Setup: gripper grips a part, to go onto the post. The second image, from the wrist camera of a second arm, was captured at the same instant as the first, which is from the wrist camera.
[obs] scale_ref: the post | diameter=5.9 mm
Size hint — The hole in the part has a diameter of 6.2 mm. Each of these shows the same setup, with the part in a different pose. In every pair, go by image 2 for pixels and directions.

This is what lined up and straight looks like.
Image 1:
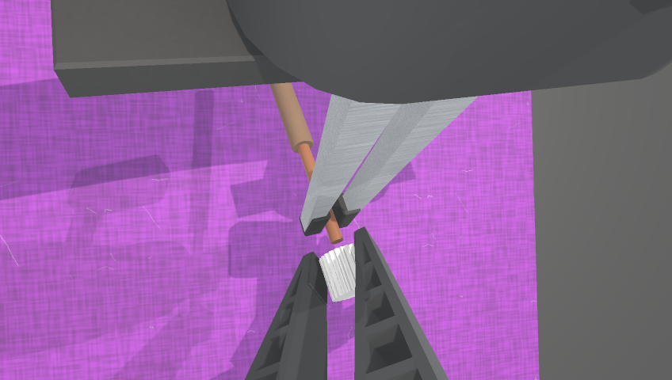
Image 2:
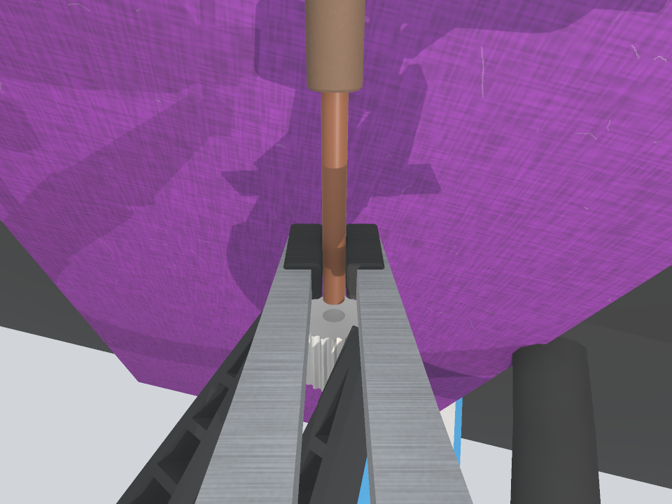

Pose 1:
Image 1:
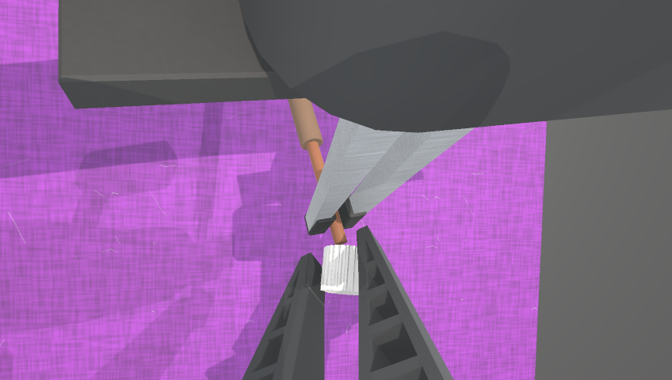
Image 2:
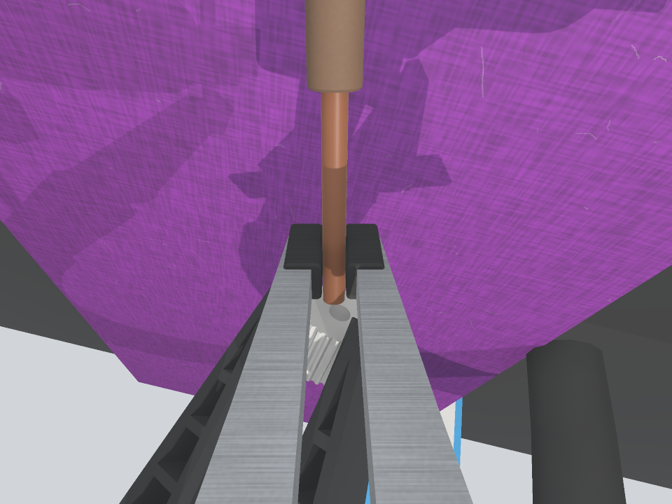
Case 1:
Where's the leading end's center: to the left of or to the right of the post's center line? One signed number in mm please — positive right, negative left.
1.6
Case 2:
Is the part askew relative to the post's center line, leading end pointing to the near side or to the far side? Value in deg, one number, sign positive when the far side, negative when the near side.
-8.6
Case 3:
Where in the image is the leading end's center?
(339, 312)
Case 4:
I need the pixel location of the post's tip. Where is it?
(333, 298)

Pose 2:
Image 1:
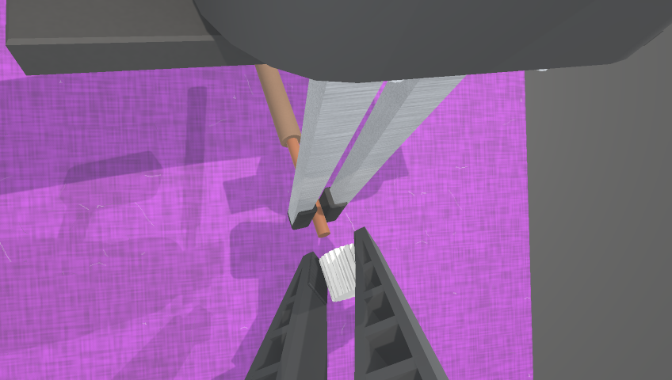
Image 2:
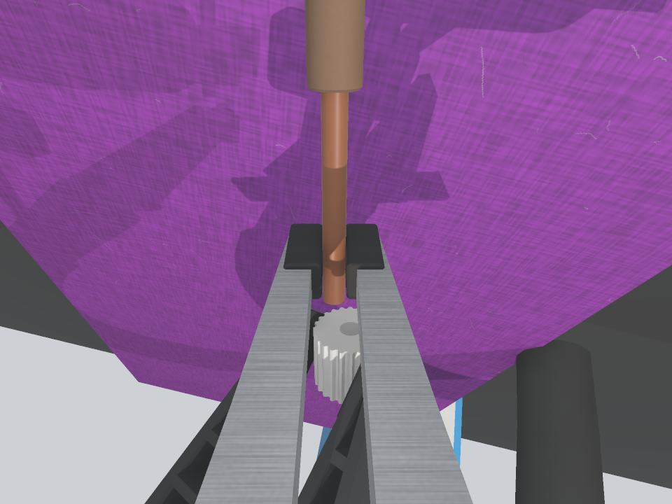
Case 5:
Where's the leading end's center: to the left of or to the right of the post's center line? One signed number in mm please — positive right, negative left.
4.7
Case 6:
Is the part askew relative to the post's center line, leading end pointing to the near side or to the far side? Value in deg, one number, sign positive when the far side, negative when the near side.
0.0
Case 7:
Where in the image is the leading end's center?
(350, 328)
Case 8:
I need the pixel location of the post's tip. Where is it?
(333, 298)

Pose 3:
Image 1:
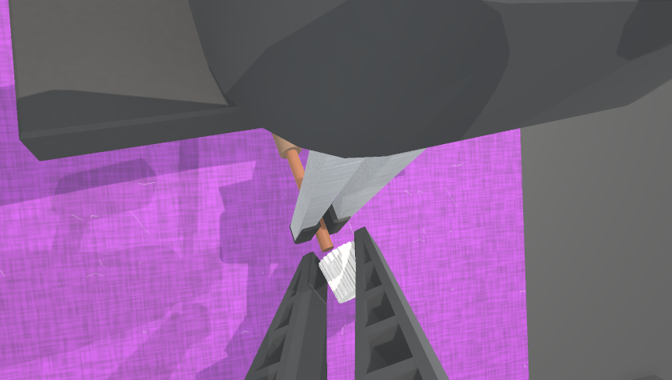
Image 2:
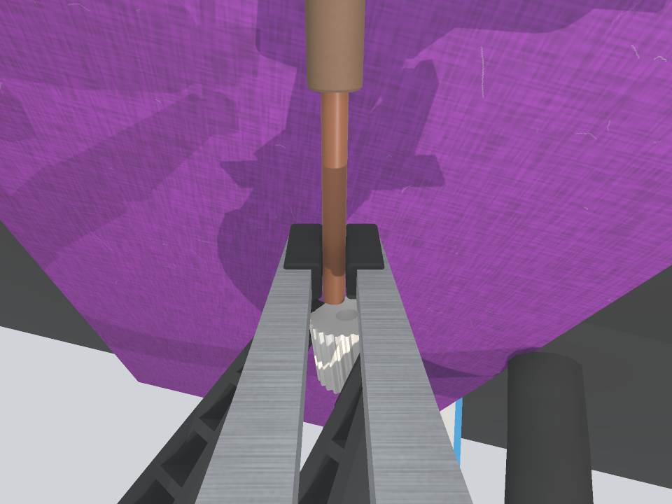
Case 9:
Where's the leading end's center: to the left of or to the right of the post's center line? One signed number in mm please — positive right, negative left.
3.6
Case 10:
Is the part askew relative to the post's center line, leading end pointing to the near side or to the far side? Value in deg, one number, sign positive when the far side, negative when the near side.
5.6
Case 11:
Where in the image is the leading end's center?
(346, 314)
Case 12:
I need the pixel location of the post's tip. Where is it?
(333, 298)

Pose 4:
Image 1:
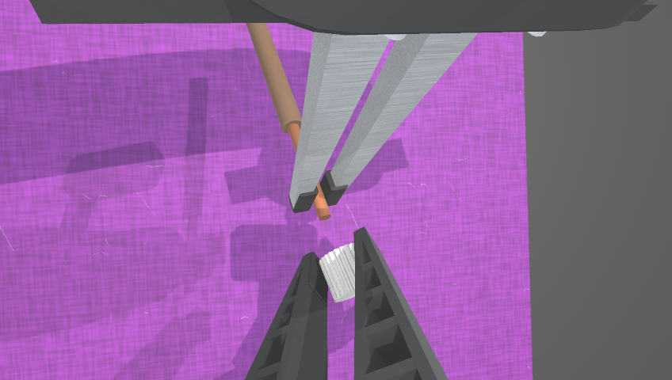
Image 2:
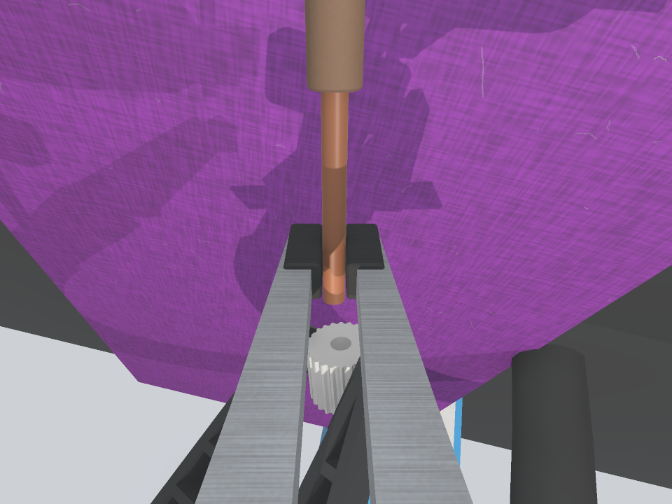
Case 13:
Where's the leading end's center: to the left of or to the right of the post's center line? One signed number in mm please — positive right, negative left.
2.1
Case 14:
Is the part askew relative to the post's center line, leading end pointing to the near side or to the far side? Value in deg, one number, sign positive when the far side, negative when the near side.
0.8
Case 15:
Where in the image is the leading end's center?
(340, 343)
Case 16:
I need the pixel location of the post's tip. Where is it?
(333, 298)

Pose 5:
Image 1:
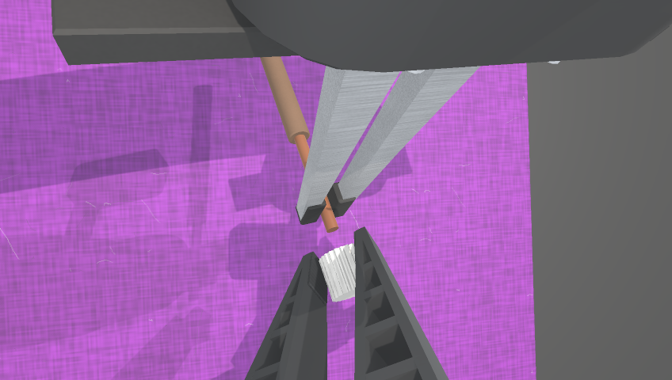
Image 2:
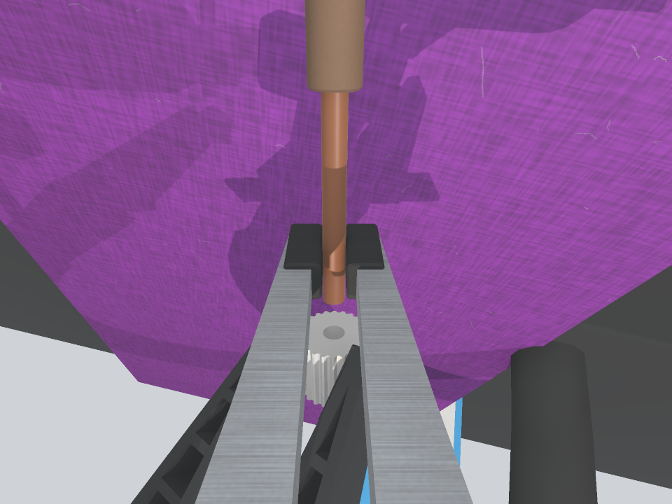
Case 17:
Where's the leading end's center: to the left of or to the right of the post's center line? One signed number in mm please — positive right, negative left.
0.0
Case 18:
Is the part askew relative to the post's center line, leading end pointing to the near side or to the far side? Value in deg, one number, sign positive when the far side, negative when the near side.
0.1
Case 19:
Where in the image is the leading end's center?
(333, 332)
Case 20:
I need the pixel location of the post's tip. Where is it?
(333, 298)
